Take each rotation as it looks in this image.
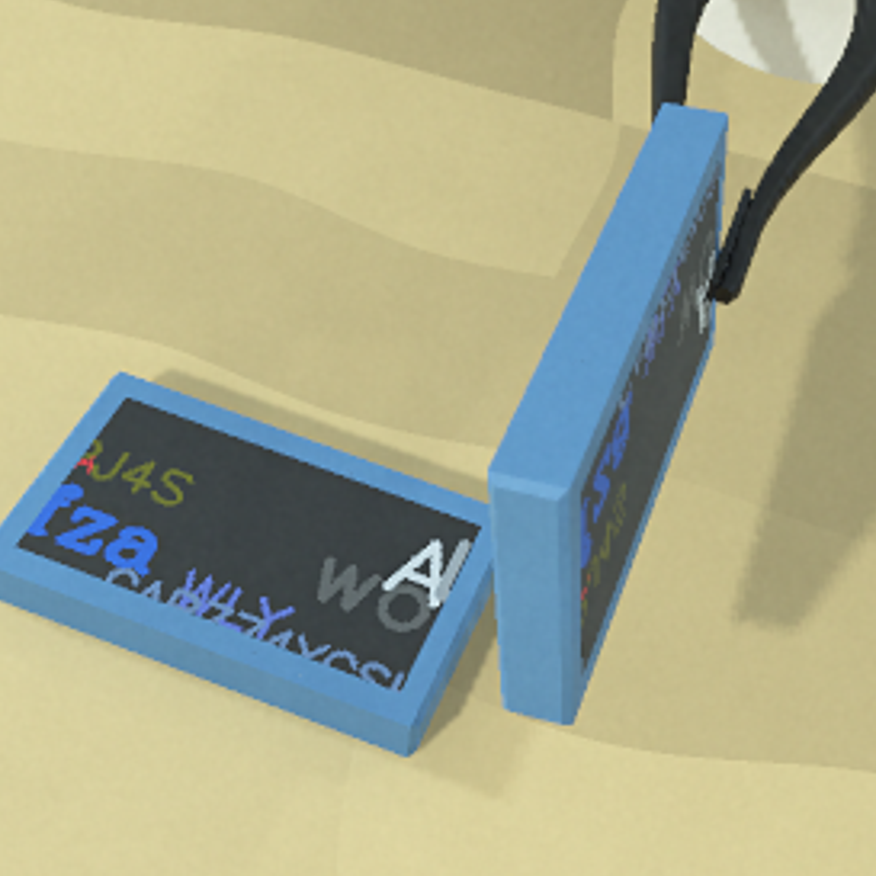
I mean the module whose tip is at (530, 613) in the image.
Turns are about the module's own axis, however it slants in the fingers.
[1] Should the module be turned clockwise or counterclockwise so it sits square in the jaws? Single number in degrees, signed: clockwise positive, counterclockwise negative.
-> 9
